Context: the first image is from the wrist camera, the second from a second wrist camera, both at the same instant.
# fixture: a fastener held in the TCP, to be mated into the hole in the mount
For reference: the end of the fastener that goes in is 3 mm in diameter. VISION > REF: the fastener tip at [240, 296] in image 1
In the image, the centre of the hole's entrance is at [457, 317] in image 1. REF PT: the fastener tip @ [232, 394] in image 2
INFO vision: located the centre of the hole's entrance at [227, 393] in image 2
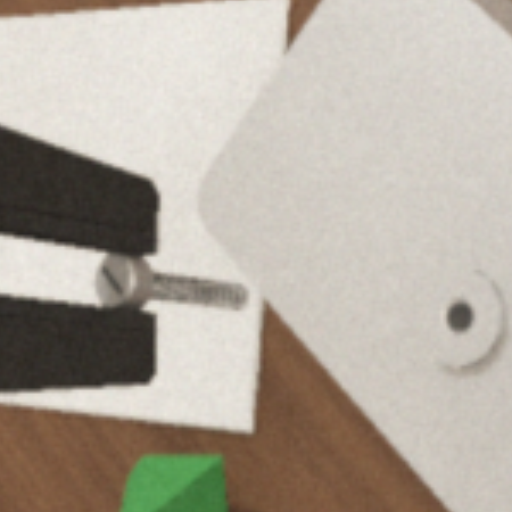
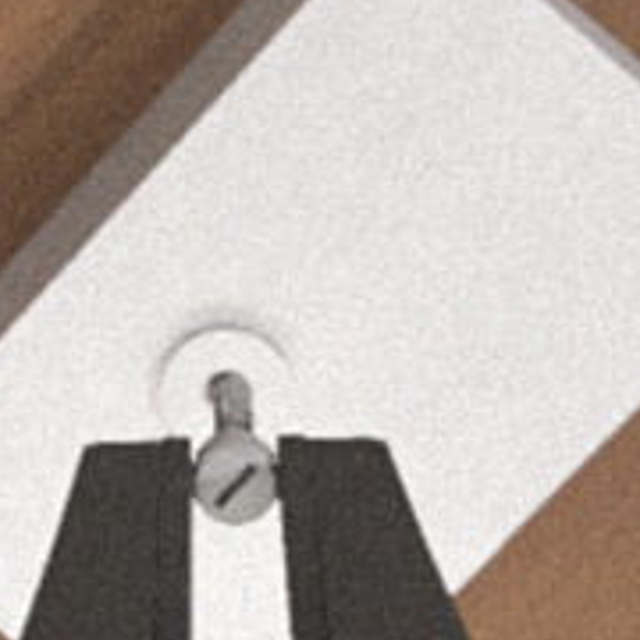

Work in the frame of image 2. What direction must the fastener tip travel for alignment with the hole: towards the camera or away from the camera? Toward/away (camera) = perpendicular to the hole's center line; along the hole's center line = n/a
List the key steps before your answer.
Image 2: tip at [232, 394], hole at [227, 393]
Image 1: tip at [240, 296], hole at [457, 317]
Let g be the gap along the axis, d the offset away from image 2's camera, and s the offset to the right in image 2
s ≈ 0.4 mm
In image 2 it looks 0.0 mm out along the axis: 0.39 g + 0.92 d = 0.0
In image 1 it looks 23.2 mm out along the axis: 0.52 g - 0.84 d + 0.14 s = 23.2
Solving: g = 26.4 mm, d = -11.2 mm
So: Away
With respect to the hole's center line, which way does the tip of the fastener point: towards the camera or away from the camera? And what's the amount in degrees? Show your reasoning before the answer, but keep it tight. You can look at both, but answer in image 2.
If it were straight, the fastener would be seen about 23° from end-on
It's seen about 19° from end-on
Its tail end leans 23 - 19 = 4° towards the camera, so its tip points away from the camera
So: 4° away
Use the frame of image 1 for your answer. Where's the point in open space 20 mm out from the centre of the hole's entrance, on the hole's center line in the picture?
[360, 301]
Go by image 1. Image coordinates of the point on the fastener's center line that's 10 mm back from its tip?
[172, 288]
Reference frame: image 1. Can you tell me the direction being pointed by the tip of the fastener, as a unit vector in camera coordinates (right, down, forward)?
[0.61, 0.02, 0.79]
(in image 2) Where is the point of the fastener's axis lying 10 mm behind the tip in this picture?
[234, 442]
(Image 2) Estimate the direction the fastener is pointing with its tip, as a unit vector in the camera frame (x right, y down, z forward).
[0.06, -0.12, 0.99]
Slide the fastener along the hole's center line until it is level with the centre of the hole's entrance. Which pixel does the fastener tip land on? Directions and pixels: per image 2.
[227, 270]
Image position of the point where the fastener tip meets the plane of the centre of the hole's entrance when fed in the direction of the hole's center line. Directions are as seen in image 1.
[377, 316]
